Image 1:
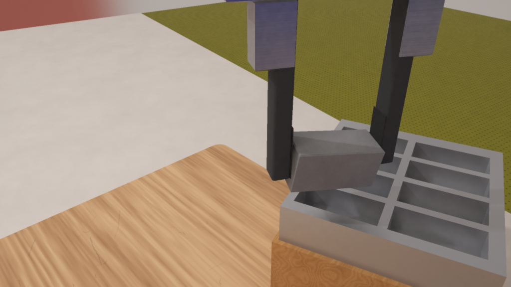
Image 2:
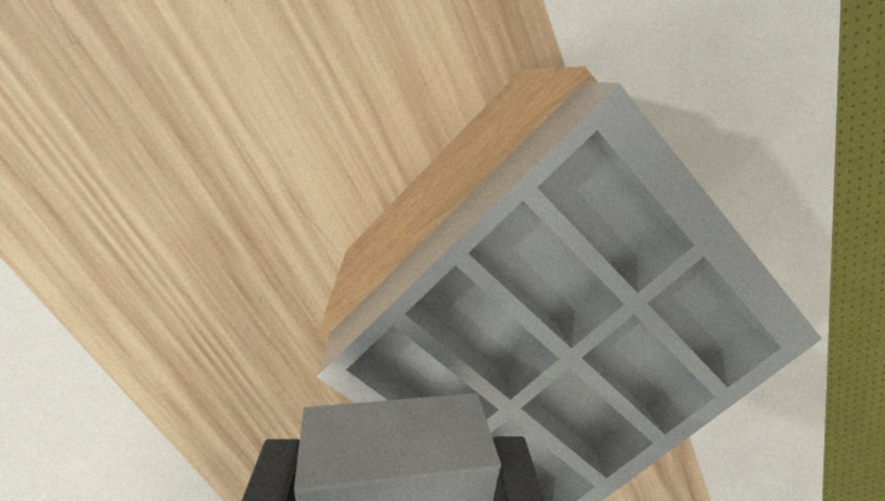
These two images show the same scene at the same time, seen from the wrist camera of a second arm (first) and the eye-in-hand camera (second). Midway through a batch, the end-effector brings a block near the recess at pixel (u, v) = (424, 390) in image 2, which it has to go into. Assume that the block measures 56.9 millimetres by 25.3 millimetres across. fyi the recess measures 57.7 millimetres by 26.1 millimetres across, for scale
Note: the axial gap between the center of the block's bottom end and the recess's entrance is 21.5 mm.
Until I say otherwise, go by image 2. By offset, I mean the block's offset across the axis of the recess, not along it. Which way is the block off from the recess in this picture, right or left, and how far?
Left, 11.8 mm
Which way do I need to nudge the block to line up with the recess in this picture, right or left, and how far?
Right, 11.8 mm
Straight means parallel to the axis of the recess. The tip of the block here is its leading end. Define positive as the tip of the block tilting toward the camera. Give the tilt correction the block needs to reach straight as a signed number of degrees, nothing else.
-7
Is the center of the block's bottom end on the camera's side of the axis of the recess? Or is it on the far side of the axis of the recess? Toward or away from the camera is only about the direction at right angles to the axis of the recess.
camera's side
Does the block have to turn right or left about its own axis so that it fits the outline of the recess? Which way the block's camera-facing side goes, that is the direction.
right
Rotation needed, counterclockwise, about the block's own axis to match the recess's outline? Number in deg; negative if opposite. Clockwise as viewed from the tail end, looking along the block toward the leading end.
-42
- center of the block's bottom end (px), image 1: [324, 177]
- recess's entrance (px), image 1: [339, 201]
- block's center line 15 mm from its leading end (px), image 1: [330, 159]
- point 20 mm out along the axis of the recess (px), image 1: [342, 178]
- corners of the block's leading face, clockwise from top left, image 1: [280, 168], [354, 163], [369, 186], [291, 192]
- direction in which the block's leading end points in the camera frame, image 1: [-0.14, 0.81, 0.58]
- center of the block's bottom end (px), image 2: [392, 425]
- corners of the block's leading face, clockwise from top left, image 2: [306, 407], [474, 393], [467, 441], [311, 457]
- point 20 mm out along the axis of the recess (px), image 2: [427, 427]
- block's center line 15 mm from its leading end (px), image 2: [396, 463]
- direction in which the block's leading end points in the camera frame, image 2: [-0.18, -0.47, 0.87]
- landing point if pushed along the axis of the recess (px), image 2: [394, 385]
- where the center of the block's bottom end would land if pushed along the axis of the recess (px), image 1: [322, 202]
